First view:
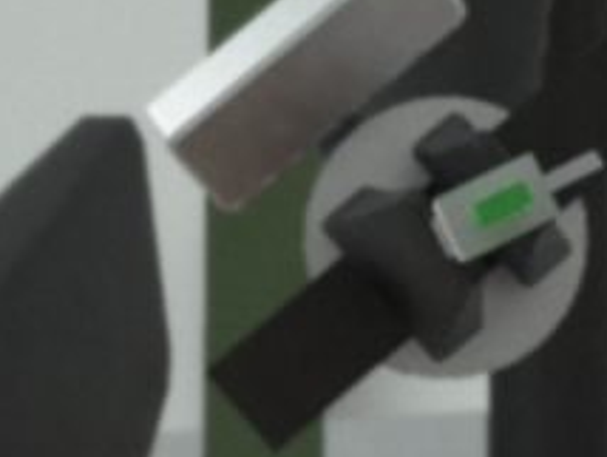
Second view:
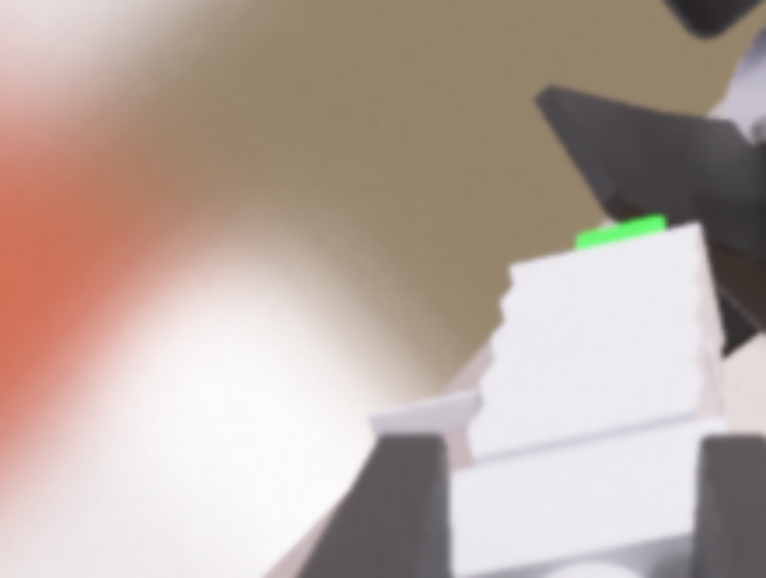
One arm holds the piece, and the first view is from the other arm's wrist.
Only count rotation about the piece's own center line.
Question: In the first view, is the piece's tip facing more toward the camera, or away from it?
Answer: toward
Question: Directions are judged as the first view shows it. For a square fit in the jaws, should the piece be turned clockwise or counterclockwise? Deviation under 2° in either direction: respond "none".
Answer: counterclockwise
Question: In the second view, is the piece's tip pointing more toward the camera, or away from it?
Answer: away
